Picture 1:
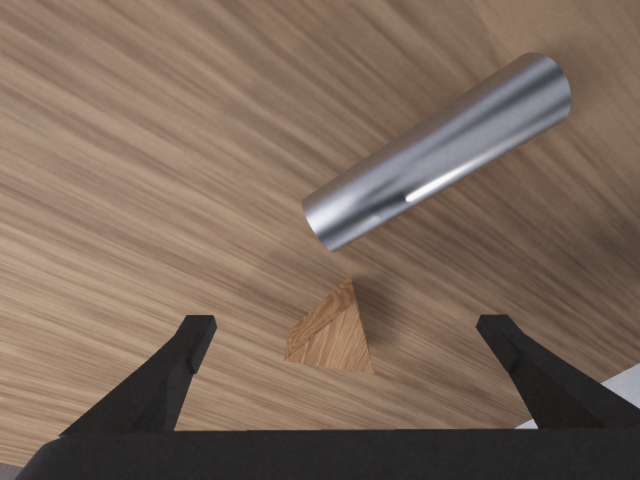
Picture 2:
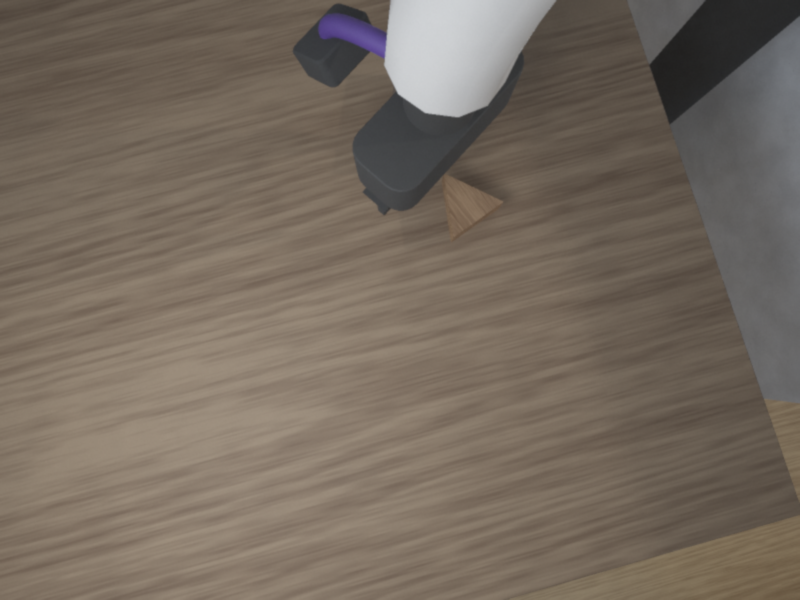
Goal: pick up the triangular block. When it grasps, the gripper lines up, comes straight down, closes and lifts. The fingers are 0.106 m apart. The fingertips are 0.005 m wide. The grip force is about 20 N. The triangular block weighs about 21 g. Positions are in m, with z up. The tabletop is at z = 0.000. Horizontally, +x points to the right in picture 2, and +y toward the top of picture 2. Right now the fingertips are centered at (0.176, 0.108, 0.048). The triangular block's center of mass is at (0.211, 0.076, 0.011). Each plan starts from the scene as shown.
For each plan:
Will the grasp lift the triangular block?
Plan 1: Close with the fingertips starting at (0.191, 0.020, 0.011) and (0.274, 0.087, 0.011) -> No.
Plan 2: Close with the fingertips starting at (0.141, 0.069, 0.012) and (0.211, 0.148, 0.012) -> No.
